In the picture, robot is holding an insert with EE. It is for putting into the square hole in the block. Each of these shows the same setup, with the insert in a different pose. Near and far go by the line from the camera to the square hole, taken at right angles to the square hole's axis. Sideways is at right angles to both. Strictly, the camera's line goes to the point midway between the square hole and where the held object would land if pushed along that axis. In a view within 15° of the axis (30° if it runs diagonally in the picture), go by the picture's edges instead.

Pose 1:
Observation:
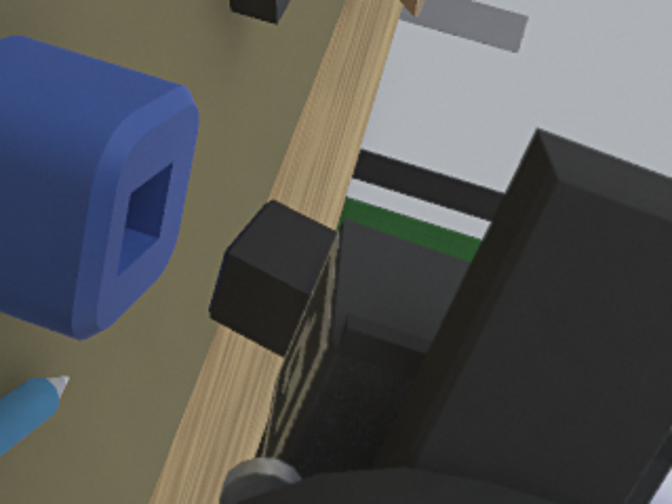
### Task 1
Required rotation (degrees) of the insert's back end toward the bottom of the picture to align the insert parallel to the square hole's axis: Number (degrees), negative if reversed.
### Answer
-8.7

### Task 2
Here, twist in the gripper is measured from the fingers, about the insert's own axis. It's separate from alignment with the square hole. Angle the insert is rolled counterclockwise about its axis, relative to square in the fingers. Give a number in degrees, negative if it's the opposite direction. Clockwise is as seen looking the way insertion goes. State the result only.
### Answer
13.9

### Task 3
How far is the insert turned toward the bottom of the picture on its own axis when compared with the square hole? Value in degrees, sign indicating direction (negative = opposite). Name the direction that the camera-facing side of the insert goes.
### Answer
13.9

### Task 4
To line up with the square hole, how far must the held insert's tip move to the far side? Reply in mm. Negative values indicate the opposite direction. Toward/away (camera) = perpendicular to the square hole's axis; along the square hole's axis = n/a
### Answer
1.2

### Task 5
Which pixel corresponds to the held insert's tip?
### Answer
(237, 255)

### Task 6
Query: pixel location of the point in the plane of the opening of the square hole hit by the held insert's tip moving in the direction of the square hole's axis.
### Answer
(140, 222)

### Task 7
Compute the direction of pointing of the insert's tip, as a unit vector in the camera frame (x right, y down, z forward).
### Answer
[-0.89, -0.43, 0.15]

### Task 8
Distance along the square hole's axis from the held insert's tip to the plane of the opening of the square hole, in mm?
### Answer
12.8 mm

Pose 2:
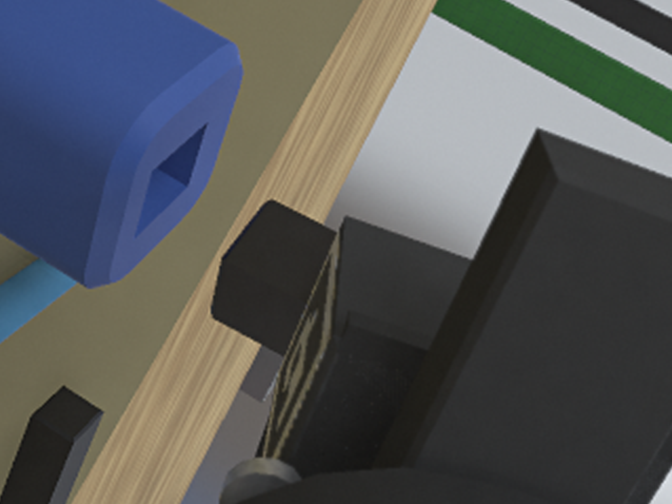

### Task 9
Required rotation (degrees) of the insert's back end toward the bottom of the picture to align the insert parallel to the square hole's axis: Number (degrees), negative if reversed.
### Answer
3.4

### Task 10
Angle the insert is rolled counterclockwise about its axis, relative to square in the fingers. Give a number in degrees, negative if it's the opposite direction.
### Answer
20.4

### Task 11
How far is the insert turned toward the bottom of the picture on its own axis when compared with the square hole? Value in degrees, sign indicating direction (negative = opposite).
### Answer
4.8

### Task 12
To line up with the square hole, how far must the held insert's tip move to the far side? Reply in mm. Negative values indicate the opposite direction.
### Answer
-4.1

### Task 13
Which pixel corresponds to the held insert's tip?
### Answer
(237, 255)

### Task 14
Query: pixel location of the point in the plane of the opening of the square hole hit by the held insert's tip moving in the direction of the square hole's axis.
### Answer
(162, 210)

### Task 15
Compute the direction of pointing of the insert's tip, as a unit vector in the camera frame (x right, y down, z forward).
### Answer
[-0.89, -0.43, 0.15]

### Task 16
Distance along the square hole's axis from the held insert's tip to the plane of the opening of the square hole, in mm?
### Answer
10.8 mm

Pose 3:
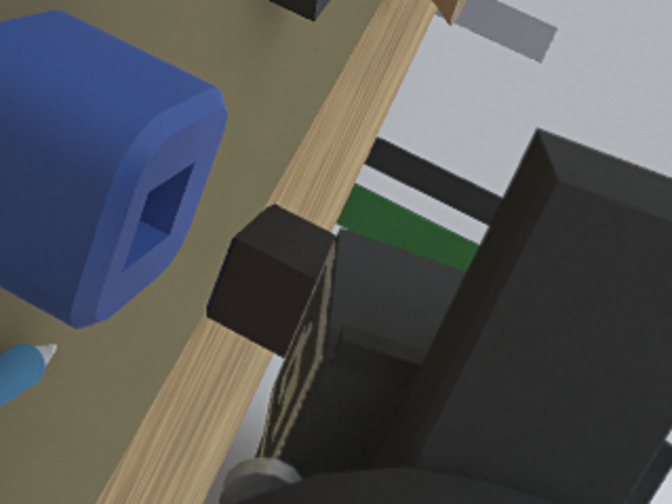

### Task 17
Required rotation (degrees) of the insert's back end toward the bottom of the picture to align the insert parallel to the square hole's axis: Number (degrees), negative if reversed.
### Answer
0.0

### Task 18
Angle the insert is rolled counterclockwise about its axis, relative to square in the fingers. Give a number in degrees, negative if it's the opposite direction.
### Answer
0.0

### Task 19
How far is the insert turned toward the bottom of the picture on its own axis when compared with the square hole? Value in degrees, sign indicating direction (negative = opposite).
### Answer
0.0

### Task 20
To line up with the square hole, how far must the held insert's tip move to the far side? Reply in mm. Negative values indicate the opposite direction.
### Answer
0.0

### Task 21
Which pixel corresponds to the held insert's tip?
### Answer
(236, 255)

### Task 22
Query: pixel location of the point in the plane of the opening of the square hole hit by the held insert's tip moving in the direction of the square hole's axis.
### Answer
(159, 215)

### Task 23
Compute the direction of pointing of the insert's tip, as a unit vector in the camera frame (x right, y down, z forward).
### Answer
[-0.89, -0.43, 0.15]

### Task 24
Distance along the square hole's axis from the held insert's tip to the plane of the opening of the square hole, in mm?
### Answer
10.9 mm

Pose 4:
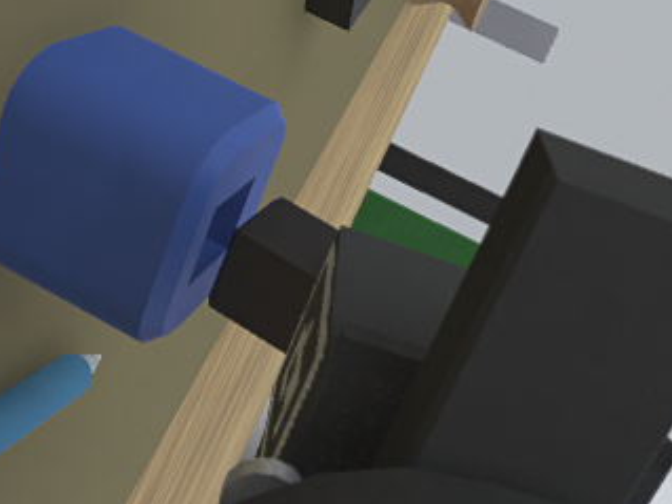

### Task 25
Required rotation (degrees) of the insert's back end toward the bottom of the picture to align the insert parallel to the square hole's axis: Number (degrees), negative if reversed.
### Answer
-3.4

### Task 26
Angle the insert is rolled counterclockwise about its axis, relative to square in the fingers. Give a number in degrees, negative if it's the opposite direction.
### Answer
2.6

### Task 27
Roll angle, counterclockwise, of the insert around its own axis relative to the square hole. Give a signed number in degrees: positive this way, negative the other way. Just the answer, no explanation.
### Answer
2.6

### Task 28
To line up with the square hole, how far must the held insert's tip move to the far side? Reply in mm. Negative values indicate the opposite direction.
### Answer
1.2

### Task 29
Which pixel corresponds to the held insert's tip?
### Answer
(241, 247)

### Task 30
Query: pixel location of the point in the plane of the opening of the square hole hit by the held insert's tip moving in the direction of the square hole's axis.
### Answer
(217, 234)

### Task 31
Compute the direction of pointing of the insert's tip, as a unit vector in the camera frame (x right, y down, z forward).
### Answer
[-0.86, -0.46, 0.20]

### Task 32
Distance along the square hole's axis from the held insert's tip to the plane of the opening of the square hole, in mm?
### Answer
3.4 mm

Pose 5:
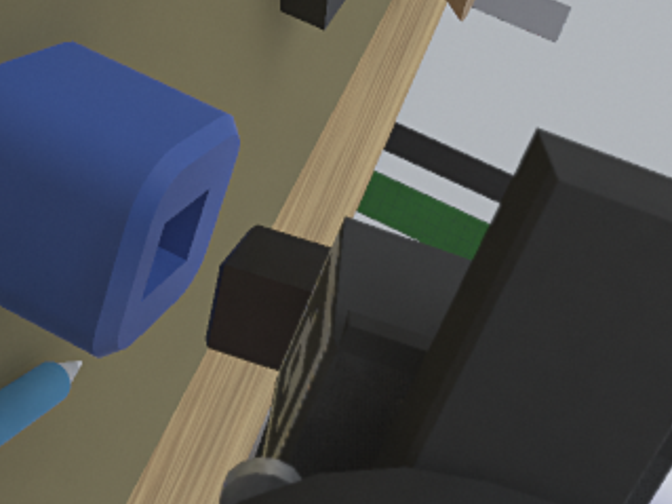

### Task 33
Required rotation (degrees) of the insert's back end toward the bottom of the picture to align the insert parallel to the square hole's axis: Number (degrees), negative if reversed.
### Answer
8.4

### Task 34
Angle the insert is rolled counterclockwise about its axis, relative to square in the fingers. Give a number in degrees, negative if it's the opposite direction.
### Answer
-0.4

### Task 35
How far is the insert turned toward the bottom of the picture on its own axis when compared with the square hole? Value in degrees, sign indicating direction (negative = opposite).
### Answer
-1.6

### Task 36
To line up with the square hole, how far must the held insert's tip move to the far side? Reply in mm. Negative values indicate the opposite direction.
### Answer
2.3

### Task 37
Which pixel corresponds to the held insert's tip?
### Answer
(227, 282)

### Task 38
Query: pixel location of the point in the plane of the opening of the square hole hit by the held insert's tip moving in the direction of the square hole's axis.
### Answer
(165, 251)

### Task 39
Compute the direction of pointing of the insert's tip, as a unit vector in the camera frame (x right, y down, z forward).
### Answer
[-0.96, -0.27, 0.12]

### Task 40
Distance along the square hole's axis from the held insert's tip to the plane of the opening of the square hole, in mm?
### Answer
8.6 mm

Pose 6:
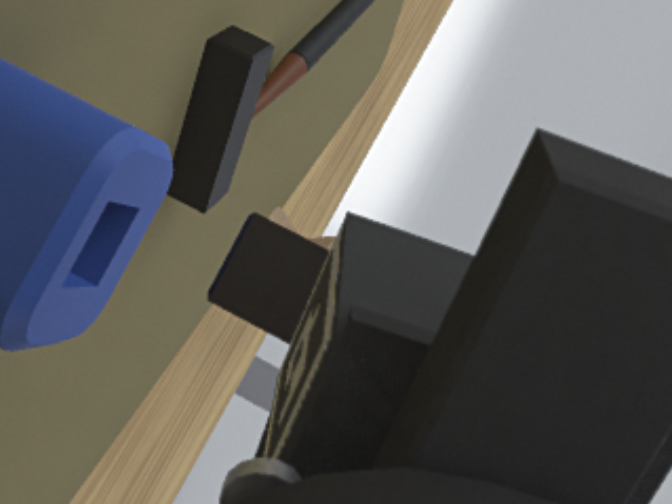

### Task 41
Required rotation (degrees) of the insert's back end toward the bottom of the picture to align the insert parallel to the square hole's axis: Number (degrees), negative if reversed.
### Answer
0.0

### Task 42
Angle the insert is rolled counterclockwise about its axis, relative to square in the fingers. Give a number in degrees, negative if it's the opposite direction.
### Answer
-29.8

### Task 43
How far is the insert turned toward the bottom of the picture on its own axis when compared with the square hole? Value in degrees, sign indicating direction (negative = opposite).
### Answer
-1.8

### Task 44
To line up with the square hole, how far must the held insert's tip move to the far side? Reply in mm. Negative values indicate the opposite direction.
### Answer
4.1

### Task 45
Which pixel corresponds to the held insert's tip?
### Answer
(236, 255)

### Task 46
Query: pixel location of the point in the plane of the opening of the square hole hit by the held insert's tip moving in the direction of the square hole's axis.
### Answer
(120, 194)

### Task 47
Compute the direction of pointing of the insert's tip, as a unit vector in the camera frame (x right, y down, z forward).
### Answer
[-0.89, -0.43, 0.15]

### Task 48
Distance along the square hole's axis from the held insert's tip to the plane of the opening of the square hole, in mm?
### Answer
16.6 mm

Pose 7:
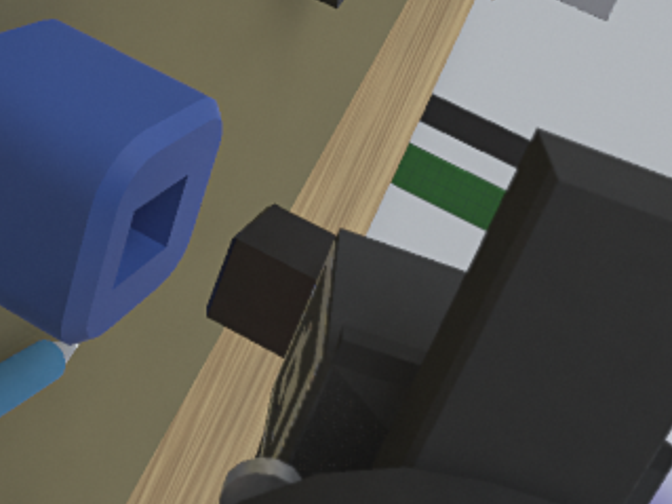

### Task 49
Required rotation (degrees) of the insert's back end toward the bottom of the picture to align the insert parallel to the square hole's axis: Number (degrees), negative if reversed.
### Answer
0.9

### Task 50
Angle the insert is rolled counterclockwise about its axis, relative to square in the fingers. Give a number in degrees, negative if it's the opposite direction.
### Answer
0.0

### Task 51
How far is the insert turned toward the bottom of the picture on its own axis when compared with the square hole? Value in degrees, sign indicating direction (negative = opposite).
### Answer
-4.3

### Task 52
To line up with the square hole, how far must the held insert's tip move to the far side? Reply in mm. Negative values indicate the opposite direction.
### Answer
-1.8

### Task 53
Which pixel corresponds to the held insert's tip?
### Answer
(236, 255)

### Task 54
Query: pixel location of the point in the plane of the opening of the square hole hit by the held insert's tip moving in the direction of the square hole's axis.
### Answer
(165, 217)

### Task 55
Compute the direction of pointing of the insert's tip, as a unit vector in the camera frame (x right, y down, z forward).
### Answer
[-0.89, -0.43, 0.15]

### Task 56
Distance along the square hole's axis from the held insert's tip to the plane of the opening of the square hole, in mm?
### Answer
10.3 mm

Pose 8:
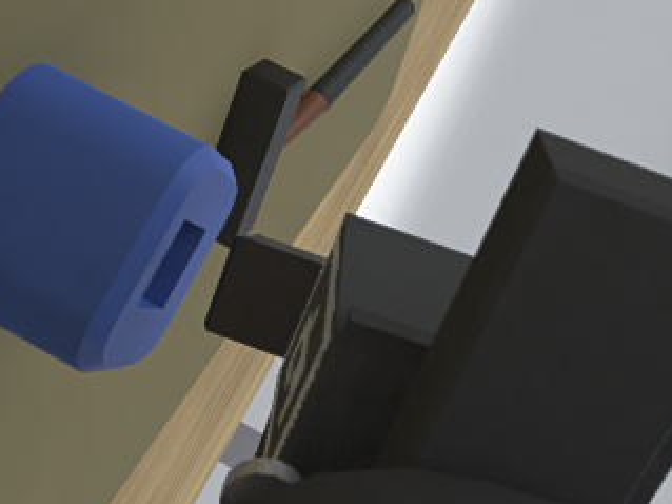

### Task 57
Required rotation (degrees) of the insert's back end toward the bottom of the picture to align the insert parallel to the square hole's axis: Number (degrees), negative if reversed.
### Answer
8.0

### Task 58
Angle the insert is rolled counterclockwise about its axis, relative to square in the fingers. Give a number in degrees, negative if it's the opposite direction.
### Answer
-25.3

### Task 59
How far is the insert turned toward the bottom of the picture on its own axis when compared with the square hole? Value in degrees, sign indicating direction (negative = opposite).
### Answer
6.8

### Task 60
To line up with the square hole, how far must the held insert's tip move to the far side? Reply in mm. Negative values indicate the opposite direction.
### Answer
3.5

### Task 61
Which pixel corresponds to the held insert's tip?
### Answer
(228, 277)

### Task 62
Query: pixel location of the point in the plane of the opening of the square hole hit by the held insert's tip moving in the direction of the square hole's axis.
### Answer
(174, 248)

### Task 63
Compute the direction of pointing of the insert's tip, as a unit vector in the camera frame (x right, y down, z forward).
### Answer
[-0.95, -0.31, 0.10]

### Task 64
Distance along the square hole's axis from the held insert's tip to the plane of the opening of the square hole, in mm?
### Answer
7.6 mm
